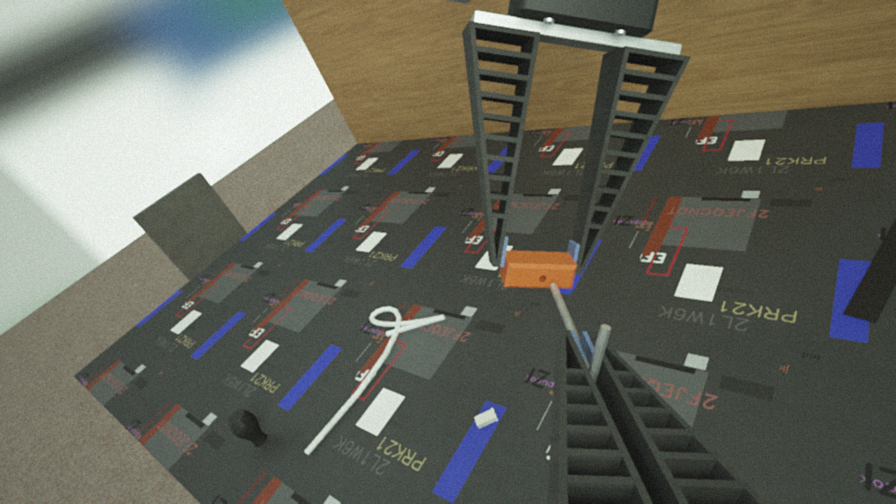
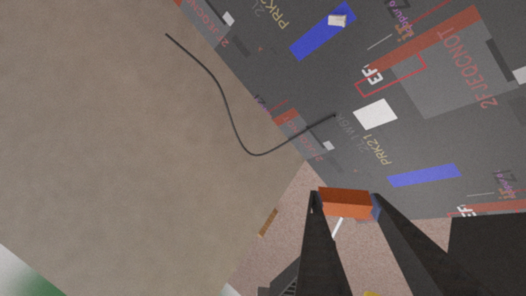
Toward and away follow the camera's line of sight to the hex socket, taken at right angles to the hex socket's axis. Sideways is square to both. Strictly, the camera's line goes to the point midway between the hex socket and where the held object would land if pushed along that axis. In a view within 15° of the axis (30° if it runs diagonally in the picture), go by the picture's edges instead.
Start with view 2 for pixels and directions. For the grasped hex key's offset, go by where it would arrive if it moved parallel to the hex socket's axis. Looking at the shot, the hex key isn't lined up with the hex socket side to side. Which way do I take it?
Left
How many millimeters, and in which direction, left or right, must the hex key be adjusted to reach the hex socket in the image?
3.1 mm, left
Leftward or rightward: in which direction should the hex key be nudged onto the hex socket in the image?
Leftward
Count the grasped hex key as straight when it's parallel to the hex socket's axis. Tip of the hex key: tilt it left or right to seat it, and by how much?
Left by 3°
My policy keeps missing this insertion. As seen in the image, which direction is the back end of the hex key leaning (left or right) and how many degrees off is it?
Left, 3 degrees
